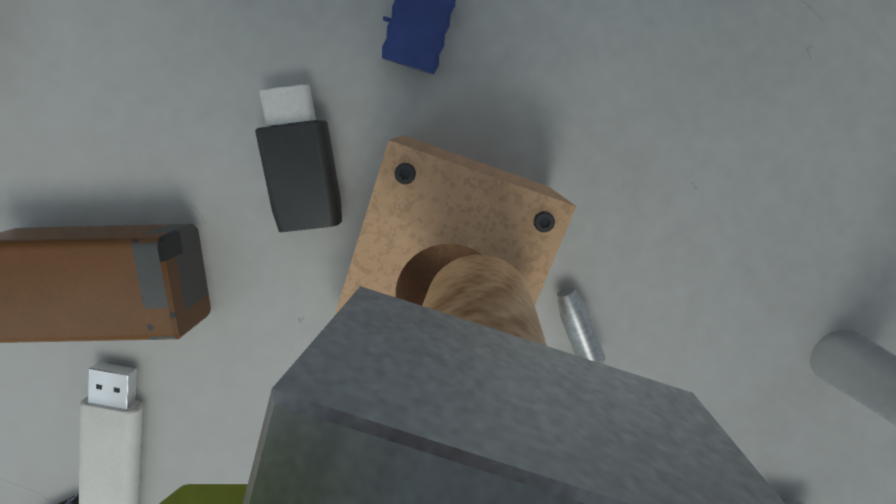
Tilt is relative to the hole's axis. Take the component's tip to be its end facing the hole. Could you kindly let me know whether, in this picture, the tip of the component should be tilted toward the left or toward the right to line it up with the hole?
The tip should be tilted toward the left.
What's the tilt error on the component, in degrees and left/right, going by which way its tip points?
3° right
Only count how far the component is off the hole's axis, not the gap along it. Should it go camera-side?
No.
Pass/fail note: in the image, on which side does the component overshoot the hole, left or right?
Right
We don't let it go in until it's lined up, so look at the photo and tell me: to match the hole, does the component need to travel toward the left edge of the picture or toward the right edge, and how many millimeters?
Toward the left edge, 6.4 mm
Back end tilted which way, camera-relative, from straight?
Toward the camera.
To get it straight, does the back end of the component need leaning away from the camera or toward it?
Away from the camera
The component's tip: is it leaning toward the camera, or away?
away
